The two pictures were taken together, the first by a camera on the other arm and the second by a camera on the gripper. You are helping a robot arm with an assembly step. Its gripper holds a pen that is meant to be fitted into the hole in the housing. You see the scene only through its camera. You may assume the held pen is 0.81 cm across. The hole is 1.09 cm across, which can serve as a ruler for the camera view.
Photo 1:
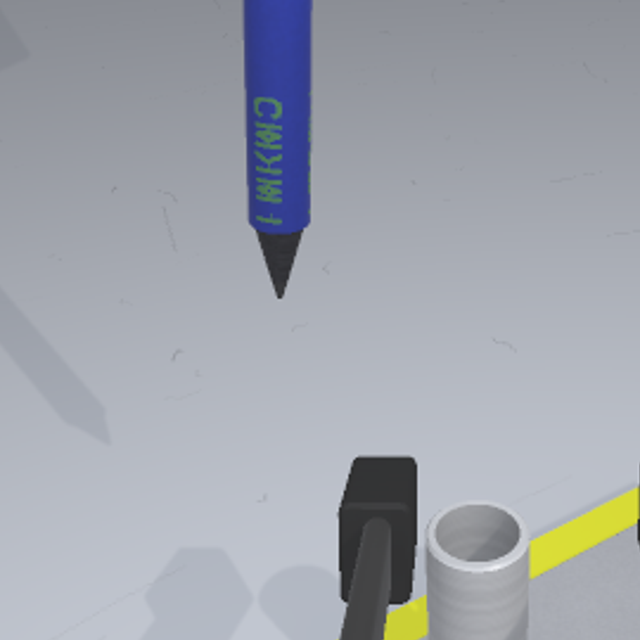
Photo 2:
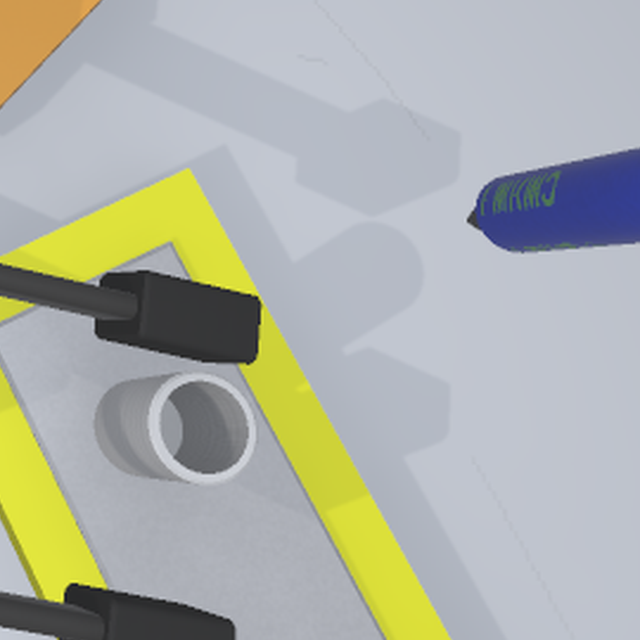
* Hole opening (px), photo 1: (477, 532)
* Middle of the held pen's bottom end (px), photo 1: (280, 297)
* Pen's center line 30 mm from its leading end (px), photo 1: (278, 87)
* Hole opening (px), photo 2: (204, 427)
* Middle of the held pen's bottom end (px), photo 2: (470, 220)
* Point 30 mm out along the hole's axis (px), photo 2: (283, 426)
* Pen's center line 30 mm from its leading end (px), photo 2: (599, 201)
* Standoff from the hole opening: 23 mm
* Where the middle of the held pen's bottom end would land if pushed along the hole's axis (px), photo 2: (390, 245)
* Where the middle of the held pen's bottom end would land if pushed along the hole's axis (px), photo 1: (293, 433)

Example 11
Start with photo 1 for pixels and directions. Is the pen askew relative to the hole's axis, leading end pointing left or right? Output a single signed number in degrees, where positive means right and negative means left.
-5

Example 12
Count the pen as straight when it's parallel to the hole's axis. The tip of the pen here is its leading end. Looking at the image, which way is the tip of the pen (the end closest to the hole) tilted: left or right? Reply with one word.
left

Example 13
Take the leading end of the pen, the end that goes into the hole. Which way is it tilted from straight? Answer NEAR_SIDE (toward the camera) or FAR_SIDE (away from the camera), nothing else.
FAR_SIDE

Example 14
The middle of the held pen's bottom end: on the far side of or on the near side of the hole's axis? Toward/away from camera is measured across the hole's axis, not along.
Far side

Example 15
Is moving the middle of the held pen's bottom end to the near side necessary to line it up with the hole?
Yes

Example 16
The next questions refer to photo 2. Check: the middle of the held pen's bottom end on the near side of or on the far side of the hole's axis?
Far side

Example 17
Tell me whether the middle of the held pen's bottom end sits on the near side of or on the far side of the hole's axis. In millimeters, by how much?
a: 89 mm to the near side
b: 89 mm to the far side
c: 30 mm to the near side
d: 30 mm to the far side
d

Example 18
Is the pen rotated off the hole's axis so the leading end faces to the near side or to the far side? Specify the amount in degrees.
Far side, 4°

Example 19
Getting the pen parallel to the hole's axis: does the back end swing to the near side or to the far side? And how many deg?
Far side, 4°
